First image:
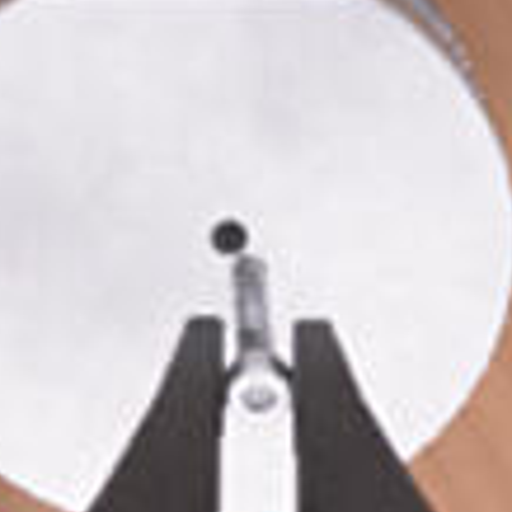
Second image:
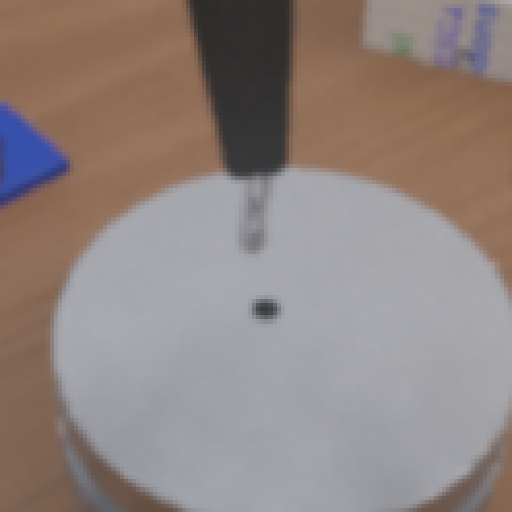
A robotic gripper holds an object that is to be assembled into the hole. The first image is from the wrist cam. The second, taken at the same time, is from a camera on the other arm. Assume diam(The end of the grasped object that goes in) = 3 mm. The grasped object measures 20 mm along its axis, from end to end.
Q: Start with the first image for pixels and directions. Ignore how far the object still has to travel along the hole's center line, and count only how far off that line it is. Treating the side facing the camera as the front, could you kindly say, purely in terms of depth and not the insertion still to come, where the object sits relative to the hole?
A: In front of it

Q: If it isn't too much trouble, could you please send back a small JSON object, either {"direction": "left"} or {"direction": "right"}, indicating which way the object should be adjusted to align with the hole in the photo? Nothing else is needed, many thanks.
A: {"direction": "left"}
